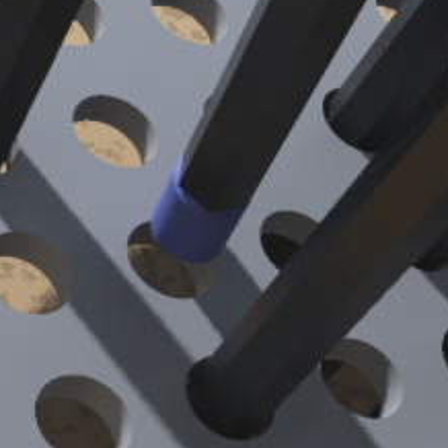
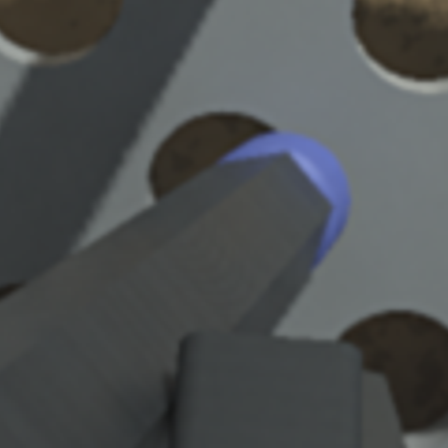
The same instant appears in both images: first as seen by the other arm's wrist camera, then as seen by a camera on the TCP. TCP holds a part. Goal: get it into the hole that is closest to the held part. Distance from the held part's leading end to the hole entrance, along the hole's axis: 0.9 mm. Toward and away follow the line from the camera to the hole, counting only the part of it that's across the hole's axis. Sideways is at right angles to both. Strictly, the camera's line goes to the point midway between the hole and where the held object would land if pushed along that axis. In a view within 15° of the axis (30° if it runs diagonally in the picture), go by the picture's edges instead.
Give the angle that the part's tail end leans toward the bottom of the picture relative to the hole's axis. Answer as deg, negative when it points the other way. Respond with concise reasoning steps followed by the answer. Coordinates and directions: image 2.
Leading end at (284, 198)
50 mm back along its center line: (175, 301)
If it were straight, that would be at (292, 385)
The difference has a component of 80.3 px toward the top of the picture
At about 16.74 px/mm, that's 80.3 / 16.74 = 4.8 mm
Its tail end leans asin(4.8 / 50) = 6° that way, so its leading end points toward the bottom of the picture
Final answer: -6
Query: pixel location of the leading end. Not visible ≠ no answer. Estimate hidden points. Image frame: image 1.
(186, 233)
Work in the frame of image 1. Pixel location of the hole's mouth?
(170, 259)
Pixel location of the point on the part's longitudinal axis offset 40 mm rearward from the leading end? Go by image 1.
(289, 40)
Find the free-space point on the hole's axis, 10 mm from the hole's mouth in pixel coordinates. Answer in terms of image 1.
(201, 214)
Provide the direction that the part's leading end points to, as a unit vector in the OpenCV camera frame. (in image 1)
[-0.22, 0.38, 0.90]
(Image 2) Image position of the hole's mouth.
(224, 189)
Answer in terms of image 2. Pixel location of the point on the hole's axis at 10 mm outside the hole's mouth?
(222, 216)
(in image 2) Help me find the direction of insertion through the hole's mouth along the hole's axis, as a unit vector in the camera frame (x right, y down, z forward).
[0.03, -0.23, 0.97]
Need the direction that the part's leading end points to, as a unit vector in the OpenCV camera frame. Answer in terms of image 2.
[0.16, -0.13, 0.98]
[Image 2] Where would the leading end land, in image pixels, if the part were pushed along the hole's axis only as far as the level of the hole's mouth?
(284, 195)
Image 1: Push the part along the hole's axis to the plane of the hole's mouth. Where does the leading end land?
(184, 237)
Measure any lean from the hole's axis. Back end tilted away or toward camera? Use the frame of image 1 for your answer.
toward
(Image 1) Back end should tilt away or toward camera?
away
